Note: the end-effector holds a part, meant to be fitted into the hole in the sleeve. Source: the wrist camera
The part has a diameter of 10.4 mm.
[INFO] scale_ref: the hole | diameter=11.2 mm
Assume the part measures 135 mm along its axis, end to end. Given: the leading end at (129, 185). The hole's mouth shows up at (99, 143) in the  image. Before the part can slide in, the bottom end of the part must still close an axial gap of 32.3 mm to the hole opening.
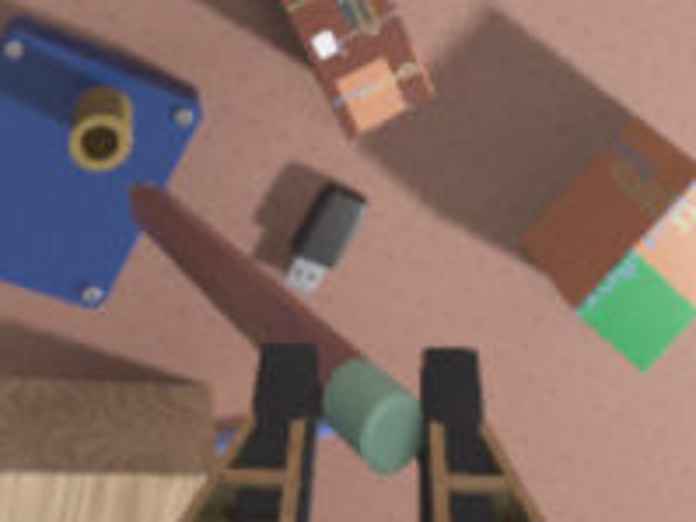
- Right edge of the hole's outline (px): (119, 142)
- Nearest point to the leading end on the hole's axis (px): (94, 197)
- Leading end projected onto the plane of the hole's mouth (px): (130, 133)

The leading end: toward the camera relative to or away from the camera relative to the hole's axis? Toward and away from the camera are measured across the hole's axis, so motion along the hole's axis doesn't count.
Toward

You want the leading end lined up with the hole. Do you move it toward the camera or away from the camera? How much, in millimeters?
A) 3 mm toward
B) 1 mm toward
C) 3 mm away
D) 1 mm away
C

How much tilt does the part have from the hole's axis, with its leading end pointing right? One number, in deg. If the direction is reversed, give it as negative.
-15

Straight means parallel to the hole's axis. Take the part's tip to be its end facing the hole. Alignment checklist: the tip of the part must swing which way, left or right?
right

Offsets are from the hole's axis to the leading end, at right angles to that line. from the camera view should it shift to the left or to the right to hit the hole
to the left

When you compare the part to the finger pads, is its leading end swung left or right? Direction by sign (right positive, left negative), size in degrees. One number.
-30

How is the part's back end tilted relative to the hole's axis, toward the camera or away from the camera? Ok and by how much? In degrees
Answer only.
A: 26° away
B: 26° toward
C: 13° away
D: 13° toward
D
